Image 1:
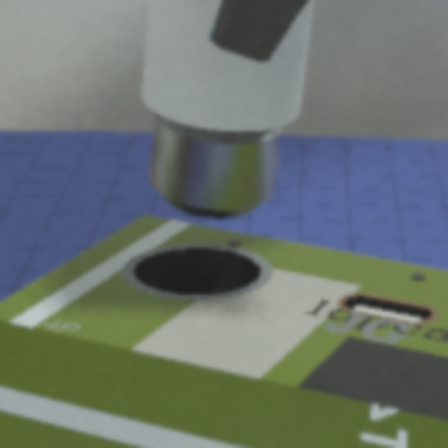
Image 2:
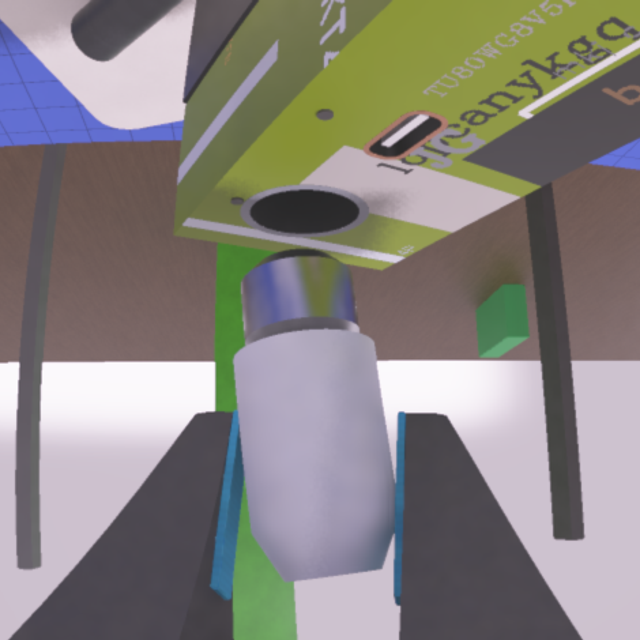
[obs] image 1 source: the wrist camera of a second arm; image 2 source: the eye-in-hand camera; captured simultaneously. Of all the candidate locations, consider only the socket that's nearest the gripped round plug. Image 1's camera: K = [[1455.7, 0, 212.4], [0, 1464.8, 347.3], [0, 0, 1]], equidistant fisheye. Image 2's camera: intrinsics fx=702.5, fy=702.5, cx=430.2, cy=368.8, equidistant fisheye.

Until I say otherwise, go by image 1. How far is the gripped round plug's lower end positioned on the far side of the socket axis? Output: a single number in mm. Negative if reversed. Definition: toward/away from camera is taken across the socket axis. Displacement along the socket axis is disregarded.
1.4

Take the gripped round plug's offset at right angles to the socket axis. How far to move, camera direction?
1.4 mm toward the camera.

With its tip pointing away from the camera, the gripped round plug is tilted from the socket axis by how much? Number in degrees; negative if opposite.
5

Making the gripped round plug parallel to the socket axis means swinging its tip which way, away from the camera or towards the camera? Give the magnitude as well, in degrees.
towards, 5°

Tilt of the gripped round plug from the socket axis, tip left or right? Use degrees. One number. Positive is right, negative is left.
-5

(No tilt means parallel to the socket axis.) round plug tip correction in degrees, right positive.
5

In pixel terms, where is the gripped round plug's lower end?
(210, 200)

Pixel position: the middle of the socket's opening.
(197, 270)

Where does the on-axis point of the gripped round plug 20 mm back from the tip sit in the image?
(225, 57)

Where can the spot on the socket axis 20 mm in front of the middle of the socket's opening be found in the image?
(197, 126)

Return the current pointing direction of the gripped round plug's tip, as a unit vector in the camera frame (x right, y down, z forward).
[-0.10, 0.86, 0.50]

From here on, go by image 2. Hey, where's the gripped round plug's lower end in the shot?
(295, 266)

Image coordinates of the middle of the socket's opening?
(304, 213)

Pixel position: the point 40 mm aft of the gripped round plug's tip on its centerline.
(327, 536)

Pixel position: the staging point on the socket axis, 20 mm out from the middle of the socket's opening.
(304, 336)

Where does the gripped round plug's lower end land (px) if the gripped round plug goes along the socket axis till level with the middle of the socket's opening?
(295, 208)

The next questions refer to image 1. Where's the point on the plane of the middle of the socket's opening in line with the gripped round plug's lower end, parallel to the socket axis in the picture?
(210, 267)
